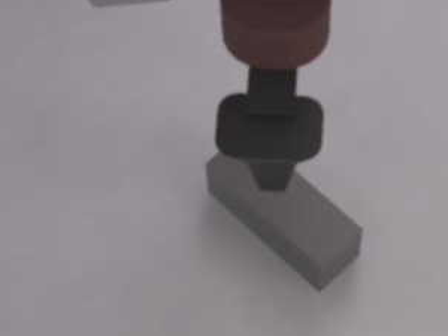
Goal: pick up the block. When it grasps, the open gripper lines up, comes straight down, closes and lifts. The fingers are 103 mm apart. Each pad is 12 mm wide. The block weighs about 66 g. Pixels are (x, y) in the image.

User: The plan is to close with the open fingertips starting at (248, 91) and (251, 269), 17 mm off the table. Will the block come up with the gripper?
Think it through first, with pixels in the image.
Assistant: Way in: clear.
The fingers overlap it by 14 mm from their tips.
Width at the pads: 49 mm
Once gripped, the pads press on it about 10° from head-on.
Weight: about 66 g
Center of mass: (282, 209), 23 mm horizontally from the middle of where it's gripped
The pads can hold that.
Answer: Yes
